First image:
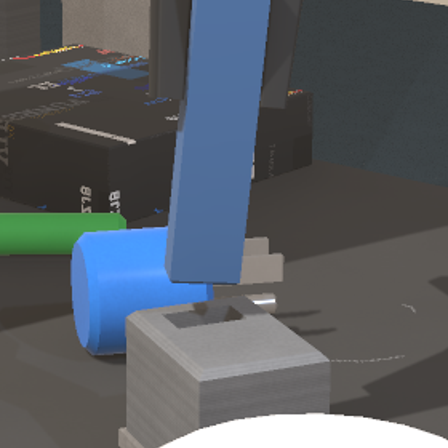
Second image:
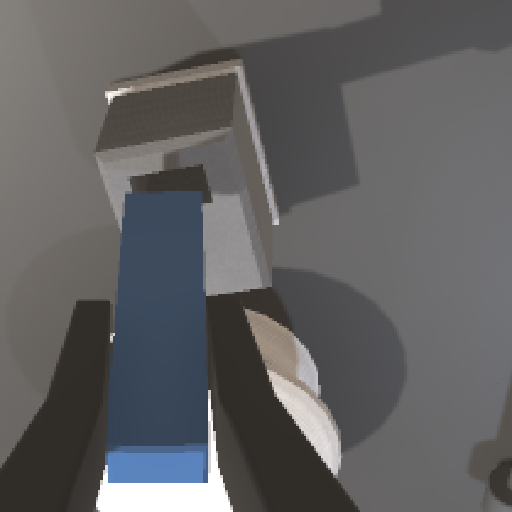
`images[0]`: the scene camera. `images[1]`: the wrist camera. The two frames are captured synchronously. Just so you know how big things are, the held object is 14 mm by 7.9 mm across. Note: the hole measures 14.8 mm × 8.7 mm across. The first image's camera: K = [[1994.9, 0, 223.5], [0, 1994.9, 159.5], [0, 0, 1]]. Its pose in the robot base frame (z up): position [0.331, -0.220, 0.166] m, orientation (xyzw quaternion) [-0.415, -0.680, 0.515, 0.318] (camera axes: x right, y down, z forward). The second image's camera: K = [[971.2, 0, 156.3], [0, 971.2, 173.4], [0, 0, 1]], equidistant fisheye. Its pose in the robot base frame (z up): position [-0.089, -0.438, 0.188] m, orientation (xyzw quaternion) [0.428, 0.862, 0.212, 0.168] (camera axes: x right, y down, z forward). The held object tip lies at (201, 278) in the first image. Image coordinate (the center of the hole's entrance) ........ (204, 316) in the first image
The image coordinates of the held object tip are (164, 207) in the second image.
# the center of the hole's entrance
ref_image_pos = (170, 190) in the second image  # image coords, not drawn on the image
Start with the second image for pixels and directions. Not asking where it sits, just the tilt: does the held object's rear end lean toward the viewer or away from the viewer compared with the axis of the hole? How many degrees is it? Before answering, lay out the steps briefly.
If it were straight, the held object would be seen about 33° from end-on
It's seen about 35° from end-on
Its rear end leans 35 - 33 = 2° away from the viewer, so its tip points toward the viewer
Answer: Away, 2°
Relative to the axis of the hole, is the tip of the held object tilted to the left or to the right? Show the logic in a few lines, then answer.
Tip at (164, 207)
50 mm back along its center line: (159, 404)
If it were straight, that would be at (128, 394)
The difference has a component of 32.3 px to the right
At about 6.94 px/mm, that's 32.3 / 6.94 = 4.7 mm
Its rear end leans asin(4.7 / 50) = 5° that way, so its tip points to the left
Answer: Left
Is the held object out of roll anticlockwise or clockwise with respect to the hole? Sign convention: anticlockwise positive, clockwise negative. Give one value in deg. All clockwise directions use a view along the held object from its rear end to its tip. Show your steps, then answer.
Across its tip, its midline runs from (130, 207) to (198, 207)
Matched to the hole, that would run from (131, 214) to (197, 200)
So it's rolled about 14° clockwise
Answer: -14
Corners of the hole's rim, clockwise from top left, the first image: (161, 314), (229, 304), (247, 318), (178, 328)
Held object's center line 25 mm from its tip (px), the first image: (213, 158)
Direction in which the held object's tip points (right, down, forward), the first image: [-0.10, 0.95, 0.29]
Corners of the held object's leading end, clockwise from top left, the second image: (129, 193), (198, 192), (198, 221), (130, 221)
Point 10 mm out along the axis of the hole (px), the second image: (165, 218)
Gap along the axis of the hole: 7.8 mm
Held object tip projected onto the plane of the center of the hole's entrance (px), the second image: (168, 185)
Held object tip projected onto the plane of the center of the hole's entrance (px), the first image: (201, 315)
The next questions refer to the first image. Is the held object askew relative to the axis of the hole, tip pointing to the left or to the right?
Left
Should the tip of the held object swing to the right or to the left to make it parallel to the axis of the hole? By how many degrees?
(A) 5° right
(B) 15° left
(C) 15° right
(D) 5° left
A
